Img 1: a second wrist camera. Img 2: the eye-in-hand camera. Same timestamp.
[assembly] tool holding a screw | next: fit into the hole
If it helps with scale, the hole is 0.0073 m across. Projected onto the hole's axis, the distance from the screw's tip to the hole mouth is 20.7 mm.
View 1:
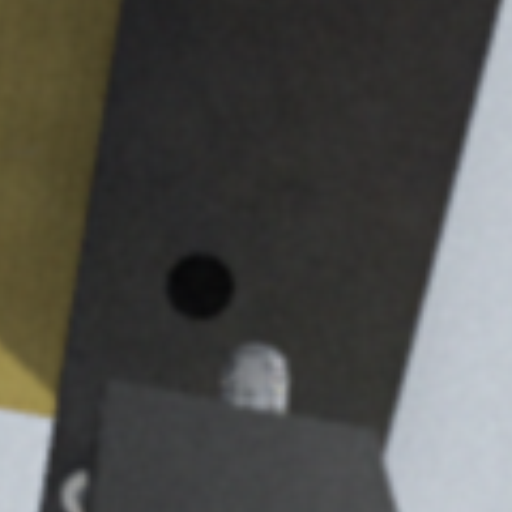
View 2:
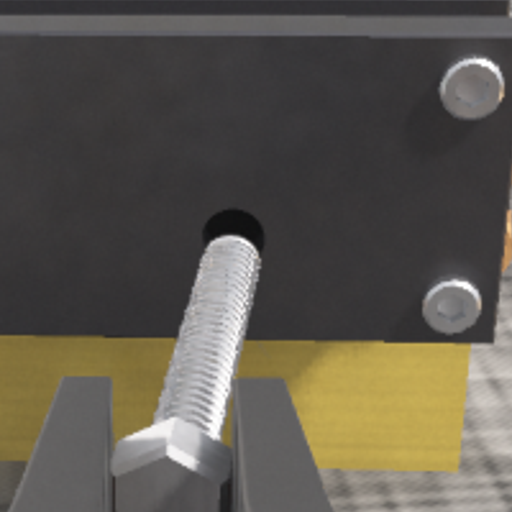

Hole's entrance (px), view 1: (199, 286)
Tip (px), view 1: (255, 373)
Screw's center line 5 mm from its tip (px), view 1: (253, 389)
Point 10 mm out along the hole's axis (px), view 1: (196, 318)
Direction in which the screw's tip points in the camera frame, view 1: [0.06, -0.38, 0.92]
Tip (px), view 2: (231, 261)
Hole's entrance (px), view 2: (233, 239)
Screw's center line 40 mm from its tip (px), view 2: (175, 475)
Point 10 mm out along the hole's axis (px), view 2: (230, 274)
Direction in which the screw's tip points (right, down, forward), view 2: [0.15, -0.57, 0.81]
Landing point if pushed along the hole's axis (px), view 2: (237, 188)
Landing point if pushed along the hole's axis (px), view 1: (256, 301)

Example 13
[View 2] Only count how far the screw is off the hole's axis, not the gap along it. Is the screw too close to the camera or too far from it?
Too close

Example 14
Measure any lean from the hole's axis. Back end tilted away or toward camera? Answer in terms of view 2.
away

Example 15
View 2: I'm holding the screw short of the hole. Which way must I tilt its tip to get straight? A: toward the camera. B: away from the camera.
B
